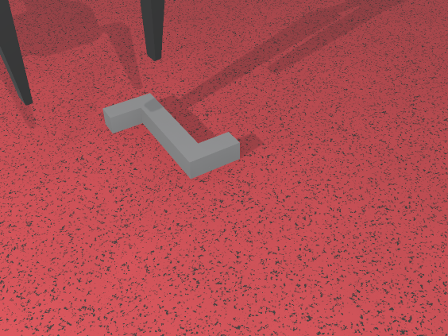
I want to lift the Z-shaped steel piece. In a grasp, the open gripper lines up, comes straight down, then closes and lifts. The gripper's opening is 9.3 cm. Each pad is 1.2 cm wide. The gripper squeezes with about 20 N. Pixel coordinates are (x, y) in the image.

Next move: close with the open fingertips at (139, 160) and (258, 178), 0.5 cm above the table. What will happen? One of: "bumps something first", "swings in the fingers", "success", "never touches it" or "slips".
slips
